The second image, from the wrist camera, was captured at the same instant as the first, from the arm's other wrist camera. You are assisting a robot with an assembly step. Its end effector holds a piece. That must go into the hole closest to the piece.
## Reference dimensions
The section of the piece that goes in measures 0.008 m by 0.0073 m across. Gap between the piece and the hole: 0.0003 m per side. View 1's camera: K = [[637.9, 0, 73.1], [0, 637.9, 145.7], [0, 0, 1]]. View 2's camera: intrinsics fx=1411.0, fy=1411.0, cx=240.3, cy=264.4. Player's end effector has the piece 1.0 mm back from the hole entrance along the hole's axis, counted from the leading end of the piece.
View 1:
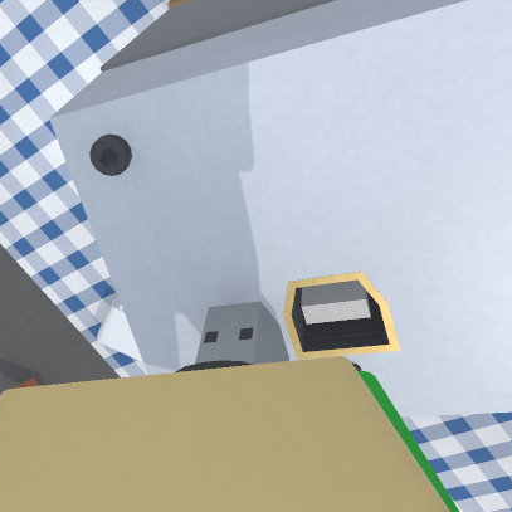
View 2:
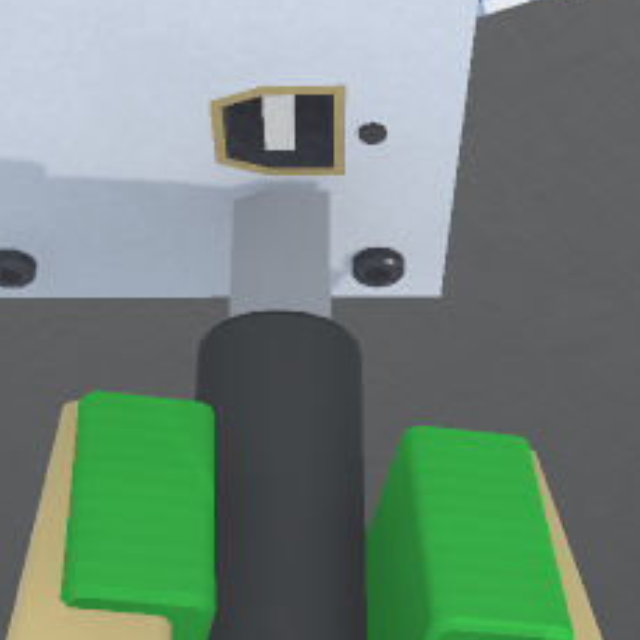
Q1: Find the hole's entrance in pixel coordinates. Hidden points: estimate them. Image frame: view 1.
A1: (335, 316)
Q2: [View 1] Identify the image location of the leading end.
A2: (243, 331)
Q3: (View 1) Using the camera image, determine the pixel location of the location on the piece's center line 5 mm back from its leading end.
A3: (239, 361)
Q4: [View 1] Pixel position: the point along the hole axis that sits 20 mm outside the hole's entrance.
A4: (345, 470)
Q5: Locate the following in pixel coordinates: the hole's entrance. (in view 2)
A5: (278, 132)
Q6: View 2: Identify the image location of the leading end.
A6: (281, 218)
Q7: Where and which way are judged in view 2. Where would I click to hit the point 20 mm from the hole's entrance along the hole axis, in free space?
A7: (274, 375)
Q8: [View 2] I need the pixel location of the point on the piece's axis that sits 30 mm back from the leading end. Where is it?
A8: (275, 590)
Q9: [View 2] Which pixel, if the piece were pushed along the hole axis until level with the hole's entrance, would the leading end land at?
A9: (282, 208)
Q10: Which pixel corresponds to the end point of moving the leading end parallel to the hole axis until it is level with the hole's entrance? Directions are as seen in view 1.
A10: (244, 326)
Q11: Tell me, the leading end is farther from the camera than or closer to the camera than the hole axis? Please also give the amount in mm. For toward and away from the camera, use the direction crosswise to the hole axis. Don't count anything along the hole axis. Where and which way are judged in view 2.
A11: Farther, 9.6 mm
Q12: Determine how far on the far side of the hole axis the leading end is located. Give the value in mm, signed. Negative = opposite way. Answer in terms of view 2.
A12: 9.6
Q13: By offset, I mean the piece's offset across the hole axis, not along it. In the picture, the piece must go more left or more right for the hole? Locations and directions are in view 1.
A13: More right
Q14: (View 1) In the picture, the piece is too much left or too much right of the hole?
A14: Too much left
